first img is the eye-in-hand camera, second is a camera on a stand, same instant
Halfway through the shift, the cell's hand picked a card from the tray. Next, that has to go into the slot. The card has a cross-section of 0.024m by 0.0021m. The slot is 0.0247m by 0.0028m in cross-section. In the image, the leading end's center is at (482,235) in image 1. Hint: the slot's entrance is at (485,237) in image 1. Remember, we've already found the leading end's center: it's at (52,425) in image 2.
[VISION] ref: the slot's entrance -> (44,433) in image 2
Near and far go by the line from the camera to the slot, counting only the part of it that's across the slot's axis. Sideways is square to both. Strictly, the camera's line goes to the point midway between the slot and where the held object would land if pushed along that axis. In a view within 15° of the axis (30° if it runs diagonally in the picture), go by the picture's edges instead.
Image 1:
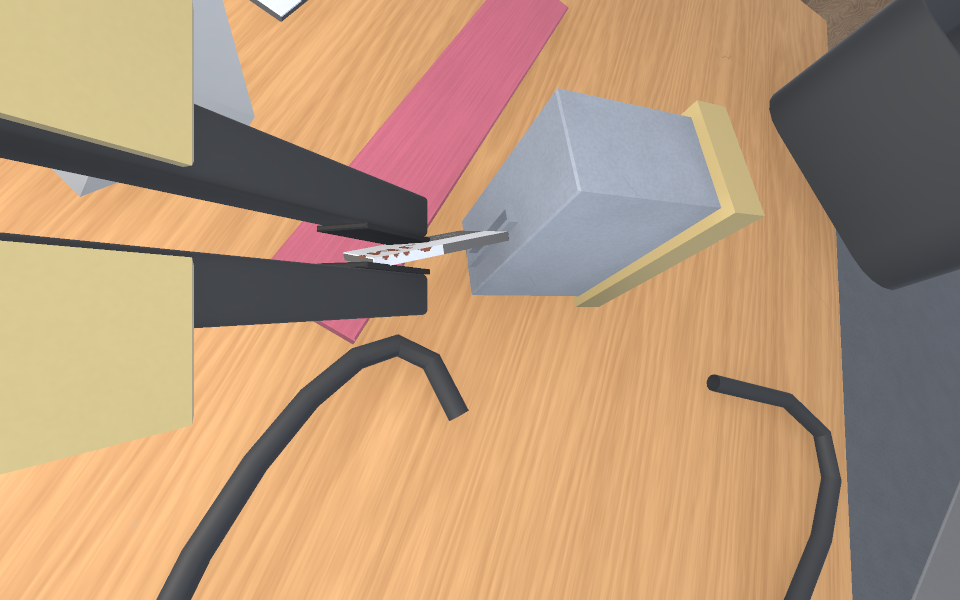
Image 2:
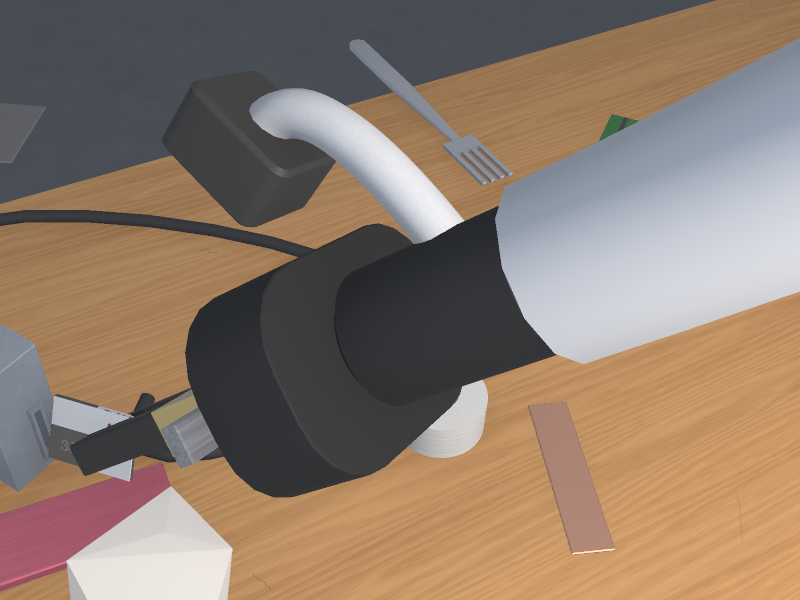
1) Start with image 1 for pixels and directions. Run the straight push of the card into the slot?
Not yet. Tilt the card's tail end 13 degrees toward the top of the picture and 7 degrees away from the viewer, pivoting on its leading end. Twist it 28 degrees anticlockwise, as seen from its tail end. Shift the card 0.5 mm toward the bottom of the picture and 4.9 mm away from the viewer. Then push it straight in.

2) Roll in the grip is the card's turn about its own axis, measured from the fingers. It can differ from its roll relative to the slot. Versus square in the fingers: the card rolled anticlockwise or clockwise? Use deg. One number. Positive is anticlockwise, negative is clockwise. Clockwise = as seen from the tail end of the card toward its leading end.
-8
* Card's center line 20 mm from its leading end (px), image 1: (408,249)
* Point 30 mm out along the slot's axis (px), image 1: (370,229)
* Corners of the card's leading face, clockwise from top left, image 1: (459,230), (508,231), (509,240), (461,238)
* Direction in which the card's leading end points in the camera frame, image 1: [0.86, -0.23, 0.46]
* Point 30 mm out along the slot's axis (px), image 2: (107,471)
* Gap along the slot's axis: 3.1 mm
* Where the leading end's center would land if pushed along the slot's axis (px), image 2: (46,421)
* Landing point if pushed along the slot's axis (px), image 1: (494,235)

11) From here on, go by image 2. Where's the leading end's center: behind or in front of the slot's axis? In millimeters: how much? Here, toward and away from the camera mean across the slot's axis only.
3.4 mm in front

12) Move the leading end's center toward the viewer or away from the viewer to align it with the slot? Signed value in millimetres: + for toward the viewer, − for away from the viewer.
-3.4

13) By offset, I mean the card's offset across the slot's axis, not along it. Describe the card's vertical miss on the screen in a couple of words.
Too far up

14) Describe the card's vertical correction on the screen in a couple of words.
Move it down
